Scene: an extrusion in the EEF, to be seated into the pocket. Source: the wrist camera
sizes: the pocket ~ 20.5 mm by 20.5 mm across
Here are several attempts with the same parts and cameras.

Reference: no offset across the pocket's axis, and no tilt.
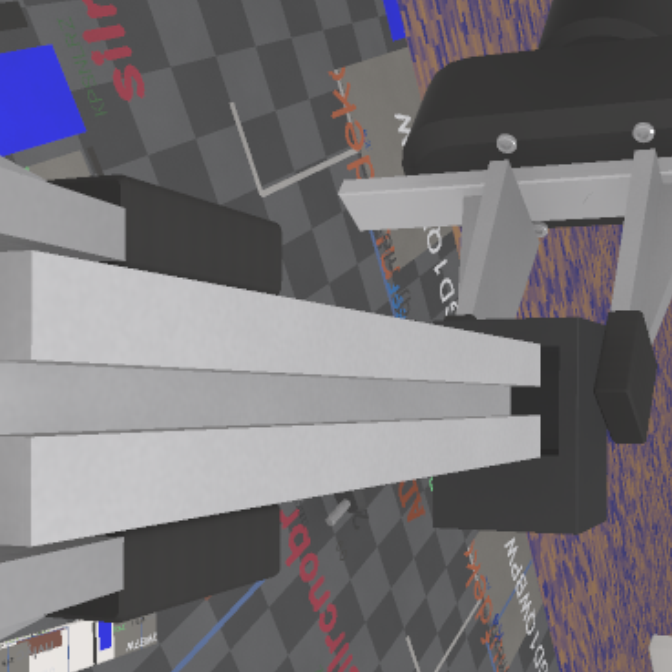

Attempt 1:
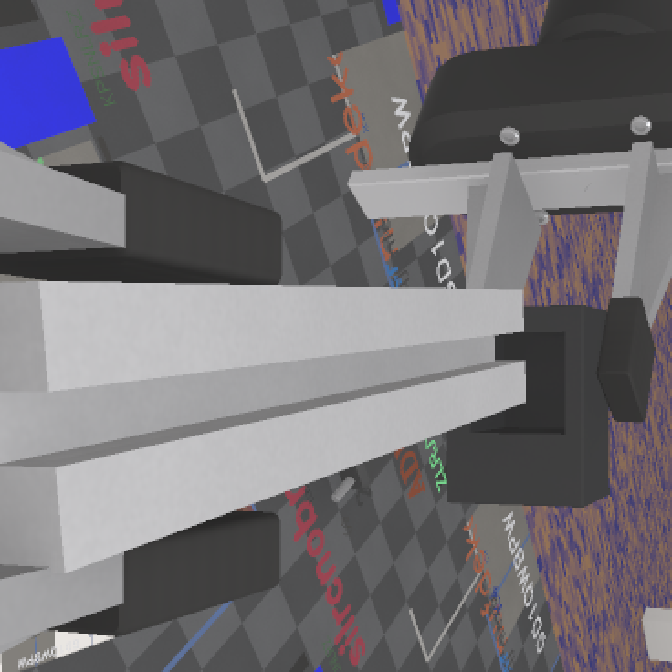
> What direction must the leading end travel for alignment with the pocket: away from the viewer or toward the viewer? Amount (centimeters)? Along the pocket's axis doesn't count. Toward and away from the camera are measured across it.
toward, 0.08 cm
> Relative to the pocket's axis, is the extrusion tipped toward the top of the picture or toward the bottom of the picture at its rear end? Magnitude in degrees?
down, 5 degrees

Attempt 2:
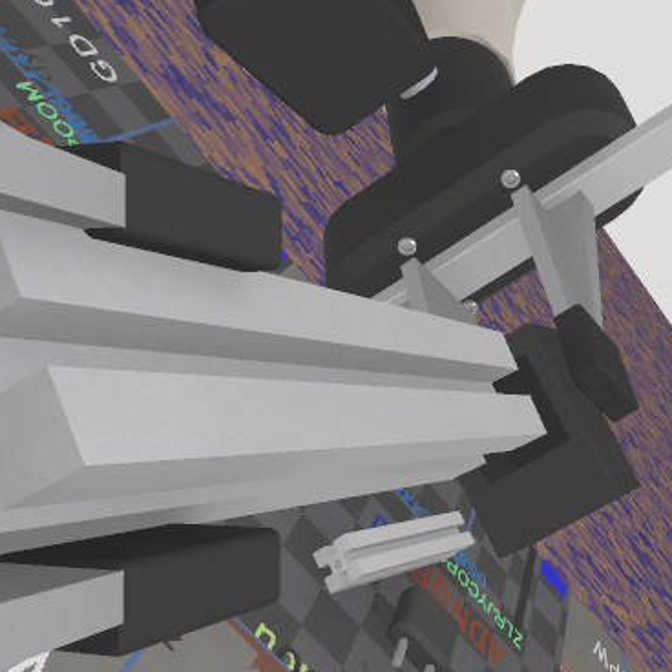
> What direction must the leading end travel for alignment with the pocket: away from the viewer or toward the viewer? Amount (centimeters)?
away, 0.44 cm
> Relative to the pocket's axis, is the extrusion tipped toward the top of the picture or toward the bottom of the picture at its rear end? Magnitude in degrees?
0 degrees

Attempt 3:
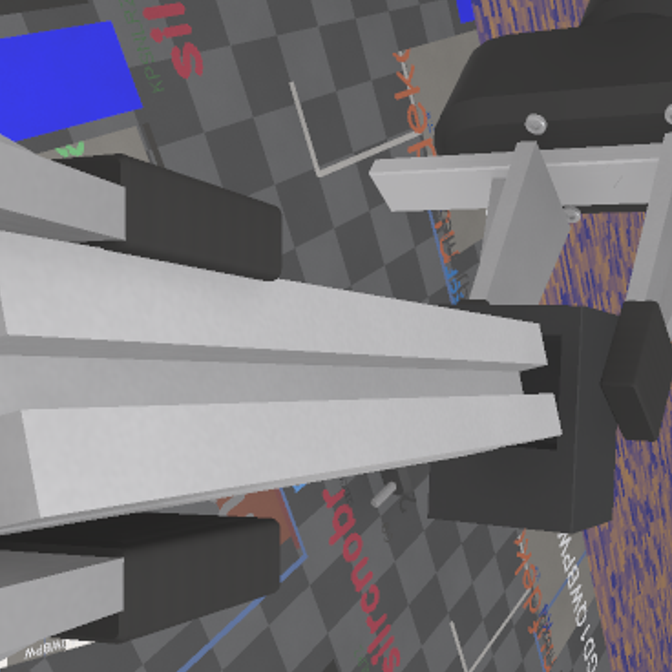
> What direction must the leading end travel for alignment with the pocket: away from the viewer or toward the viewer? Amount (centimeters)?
0.00 cm
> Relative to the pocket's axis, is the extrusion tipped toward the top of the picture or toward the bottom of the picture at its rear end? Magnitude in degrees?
down, 1 degree

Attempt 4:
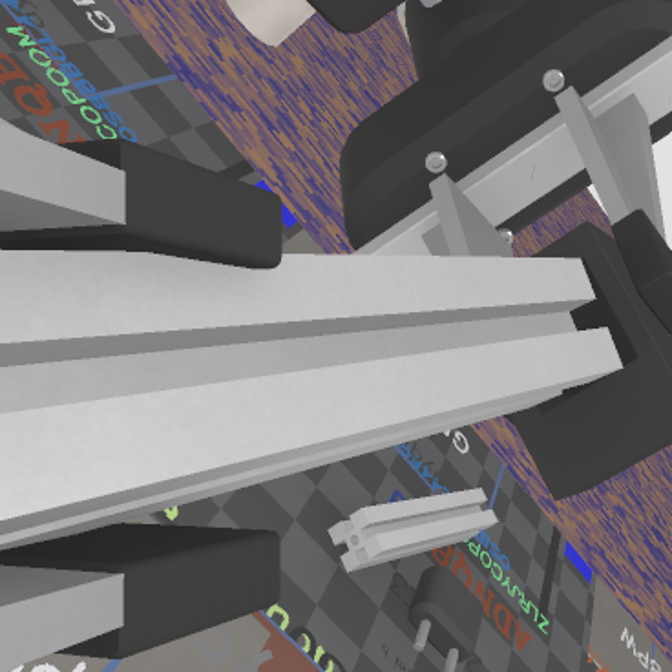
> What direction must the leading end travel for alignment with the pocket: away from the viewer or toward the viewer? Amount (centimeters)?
toward, 0.03 cm
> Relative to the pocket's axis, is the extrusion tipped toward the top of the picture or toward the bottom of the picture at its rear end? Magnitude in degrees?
down, 10 degrees

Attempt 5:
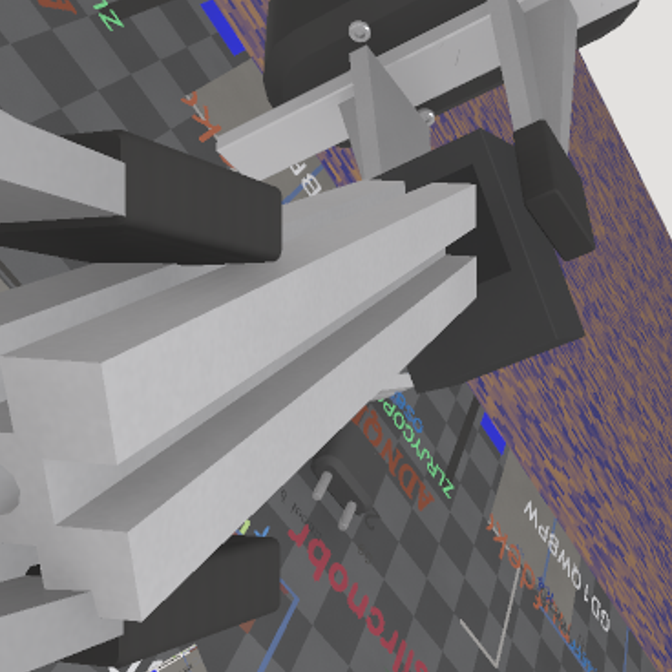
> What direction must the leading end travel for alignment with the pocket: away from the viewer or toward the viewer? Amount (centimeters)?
toward, 0.15 cm
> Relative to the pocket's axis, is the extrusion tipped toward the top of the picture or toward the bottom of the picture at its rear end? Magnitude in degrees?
down, 12 degrees
